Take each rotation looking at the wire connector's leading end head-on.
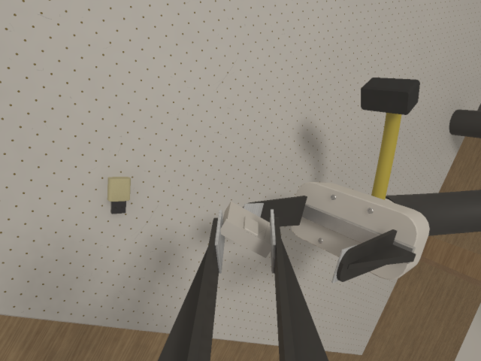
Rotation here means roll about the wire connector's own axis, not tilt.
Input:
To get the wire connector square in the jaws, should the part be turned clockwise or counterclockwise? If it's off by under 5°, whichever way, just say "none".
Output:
clockwise
